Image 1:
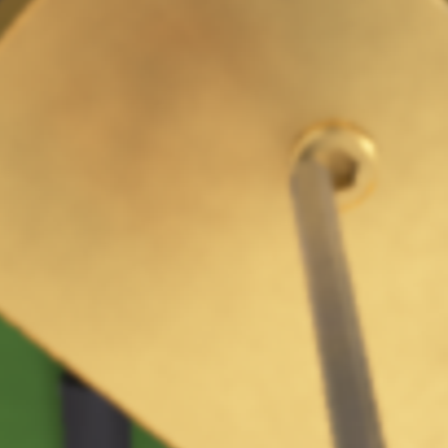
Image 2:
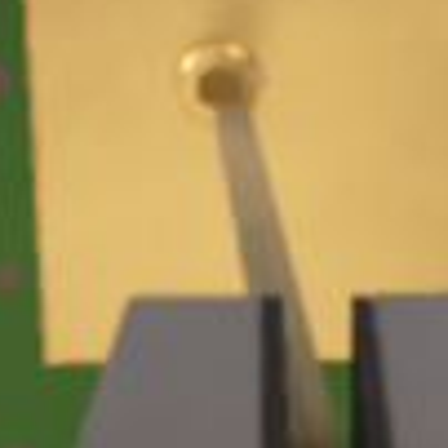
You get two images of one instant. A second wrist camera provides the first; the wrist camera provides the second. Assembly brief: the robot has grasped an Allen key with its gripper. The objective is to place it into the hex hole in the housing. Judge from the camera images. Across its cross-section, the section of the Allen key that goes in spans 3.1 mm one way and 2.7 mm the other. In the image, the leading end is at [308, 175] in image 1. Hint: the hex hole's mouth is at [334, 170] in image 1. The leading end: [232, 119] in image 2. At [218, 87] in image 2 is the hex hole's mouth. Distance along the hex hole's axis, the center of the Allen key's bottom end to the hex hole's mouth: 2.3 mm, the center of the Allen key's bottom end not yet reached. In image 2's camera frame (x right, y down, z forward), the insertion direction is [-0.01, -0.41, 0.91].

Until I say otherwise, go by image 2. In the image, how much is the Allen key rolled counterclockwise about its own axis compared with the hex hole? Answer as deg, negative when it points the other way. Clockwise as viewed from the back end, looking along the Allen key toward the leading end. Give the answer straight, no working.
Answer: 0
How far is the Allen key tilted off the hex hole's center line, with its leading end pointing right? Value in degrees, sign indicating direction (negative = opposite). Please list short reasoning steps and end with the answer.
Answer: Leading end at [232, 119]
50 mm back along its center line: [282, 335]
If it were straight, that would be at [232, 446]
The difference has a component of 48.7 px right
At about 18.84 px/mm, that's 48.7 / 18.84 = 2.6 mm
Its back end leans asin(2.6 / 50) = 3° that way, so its leading end points left
So: -3
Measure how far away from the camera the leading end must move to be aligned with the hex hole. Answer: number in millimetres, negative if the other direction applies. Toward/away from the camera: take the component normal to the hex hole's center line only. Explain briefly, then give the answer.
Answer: Image 2: leading end at [232, 119], hex hole at [218, 87]
Image 1: leading end at [308, 175], hex hole at [334, 170]
Let g be the gap along the axis, d the offset away from image 2's camera, and s the offset to the right in image 2
s ≈ 1.1 mm
In image 2 it looks 2.3 mm out along the axis: 0.34 g + 0.94 d - 0.01 s = 2.3
In image 1 it looks 0.2 mm out along the axis: 0.29 g - 0.72 d + 0.63 s = 0.2
Solving: g = 2.3 mm, d = 1.6 mm
So: -1.6
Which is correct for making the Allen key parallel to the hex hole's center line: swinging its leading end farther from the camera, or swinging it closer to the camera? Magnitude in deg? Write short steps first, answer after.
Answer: If it were straight, the Allen key would be seen about 20° from end-on
It's seen about 13° from end-on
Its back end leans 20 - 13 = 7° closer to the camera, so its leading end points farther from the camera
So: 7 degrees closer
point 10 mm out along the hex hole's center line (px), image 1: [338, 212]
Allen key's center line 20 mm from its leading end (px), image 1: [332, 301]
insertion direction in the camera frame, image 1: [-0.02, -0.43, 0.90]
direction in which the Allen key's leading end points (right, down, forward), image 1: [-0.08, -0.54, 0.84]
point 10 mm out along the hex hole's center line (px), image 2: [218, 135]
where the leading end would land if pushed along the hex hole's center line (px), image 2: [232, 108]
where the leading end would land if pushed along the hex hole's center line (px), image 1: [308, 166]
